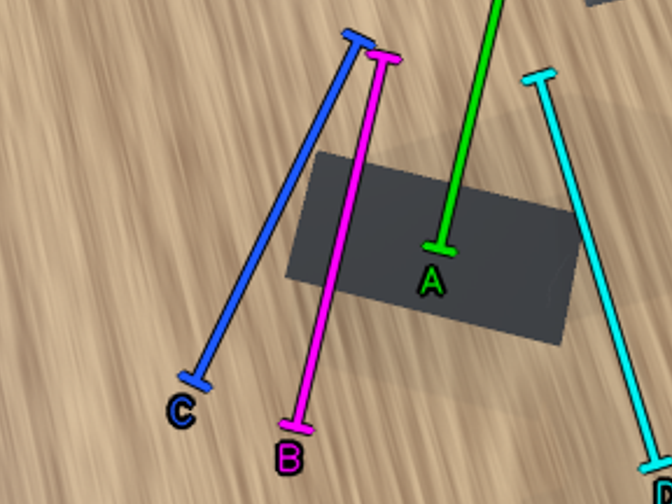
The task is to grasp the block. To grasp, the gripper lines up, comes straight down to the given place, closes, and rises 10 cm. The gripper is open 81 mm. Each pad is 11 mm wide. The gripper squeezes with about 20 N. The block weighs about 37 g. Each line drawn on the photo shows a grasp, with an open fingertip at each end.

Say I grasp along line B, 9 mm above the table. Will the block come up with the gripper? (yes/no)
yes
